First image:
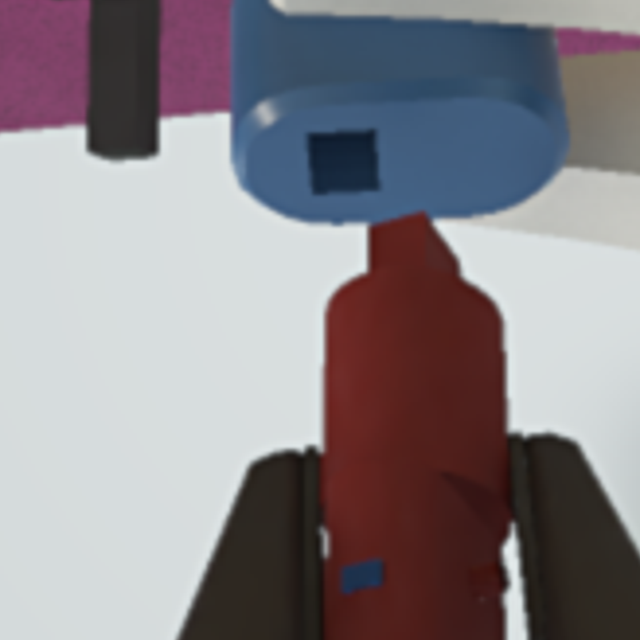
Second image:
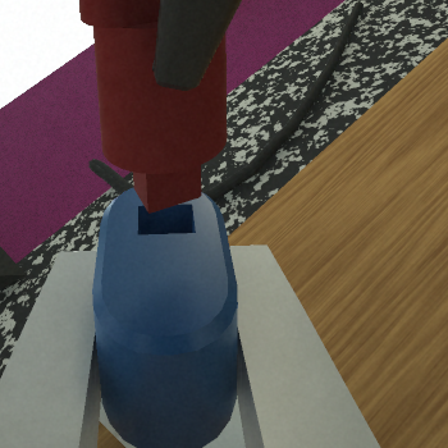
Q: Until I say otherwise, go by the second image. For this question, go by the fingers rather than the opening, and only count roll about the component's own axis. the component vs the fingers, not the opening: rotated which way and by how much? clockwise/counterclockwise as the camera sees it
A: counterclockwise, 22°
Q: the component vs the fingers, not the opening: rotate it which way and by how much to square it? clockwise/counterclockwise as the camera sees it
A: clockwise, 22°
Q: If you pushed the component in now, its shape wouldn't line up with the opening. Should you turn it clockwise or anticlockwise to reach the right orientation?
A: Turn it clockwise.
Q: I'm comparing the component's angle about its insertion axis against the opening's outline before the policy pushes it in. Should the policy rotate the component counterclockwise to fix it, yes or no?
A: No.
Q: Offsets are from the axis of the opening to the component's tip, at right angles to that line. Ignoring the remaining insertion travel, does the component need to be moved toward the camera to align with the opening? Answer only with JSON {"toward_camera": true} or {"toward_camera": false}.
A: {"toward_camera": false}
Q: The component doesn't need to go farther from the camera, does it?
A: Yes, it does.
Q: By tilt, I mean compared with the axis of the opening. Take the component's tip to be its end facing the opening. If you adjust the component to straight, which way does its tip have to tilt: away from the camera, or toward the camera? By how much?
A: Away from the camera, 2 degrees
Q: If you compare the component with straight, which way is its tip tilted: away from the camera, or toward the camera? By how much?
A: Toward the camera, 2 degrees
